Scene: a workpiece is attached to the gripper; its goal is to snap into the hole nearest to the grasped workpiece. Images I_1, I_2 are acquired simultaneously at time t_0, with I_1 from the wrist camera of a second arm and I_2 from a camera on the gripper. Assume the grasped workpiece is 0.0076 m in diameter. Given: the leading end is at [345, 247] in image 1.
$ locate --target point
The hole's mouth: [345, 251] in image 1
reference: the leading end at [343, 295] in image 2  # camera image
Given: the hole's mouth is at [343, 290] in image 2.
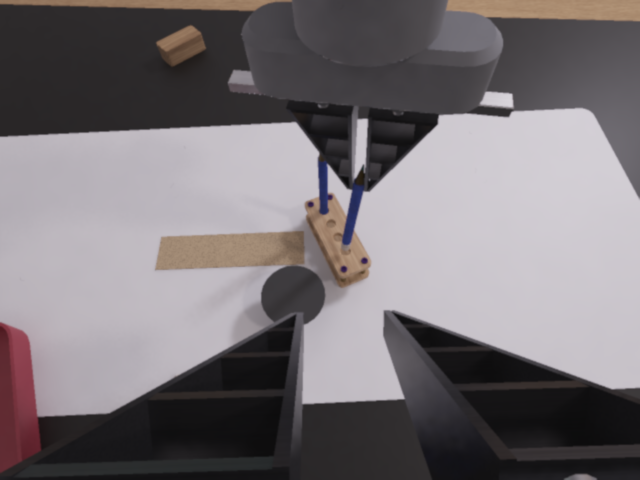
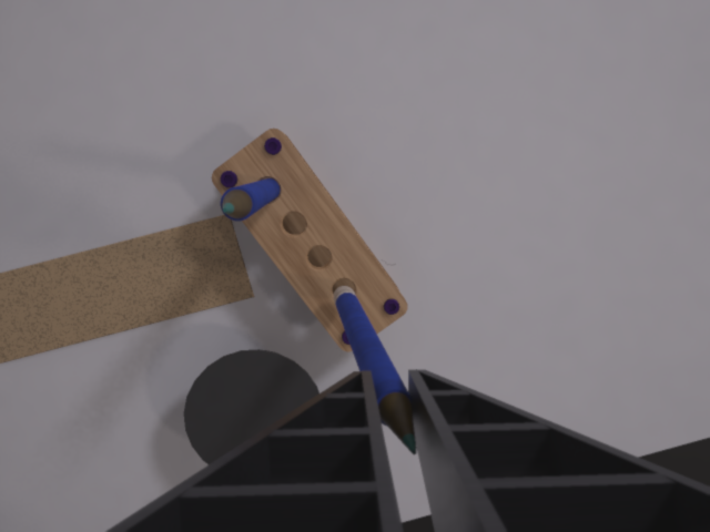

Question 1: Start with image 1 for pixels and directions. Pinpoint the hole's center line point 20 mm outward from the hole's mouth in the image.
[346, 239]
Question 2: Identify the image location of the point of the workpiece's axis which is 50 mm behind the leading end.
[352, 215]
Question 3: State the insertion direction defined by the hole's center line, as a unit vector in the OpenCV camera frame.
[0.02, 0.48, 0.88]
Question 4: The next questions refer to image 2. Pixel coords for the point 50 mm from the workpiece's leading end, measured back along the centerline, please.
[364, 340]
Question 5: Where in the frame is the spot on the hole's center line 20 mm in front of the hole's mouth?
[345, 304]
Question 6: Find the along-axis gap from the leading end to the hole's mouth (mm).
7.3 mm
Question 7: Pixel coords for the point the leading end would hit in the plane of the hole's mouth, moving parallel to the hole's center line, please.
[343, 291]
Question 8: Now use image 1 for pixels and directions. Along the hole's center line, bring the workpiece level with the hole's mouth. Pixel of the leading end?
[344, 251]
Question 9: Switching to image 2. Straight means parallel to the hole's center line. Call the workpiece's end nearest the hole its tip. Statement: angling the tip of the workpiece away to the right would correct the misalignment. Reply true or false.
true
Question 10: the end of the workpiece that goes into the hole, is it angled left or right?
left
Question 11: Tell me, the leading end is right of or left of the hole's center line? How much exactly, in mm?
Left, 0.2 mm
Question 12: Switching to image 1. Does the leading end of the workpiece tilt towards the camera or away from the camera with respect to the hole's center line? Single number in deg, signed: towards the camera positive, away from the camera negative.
-1
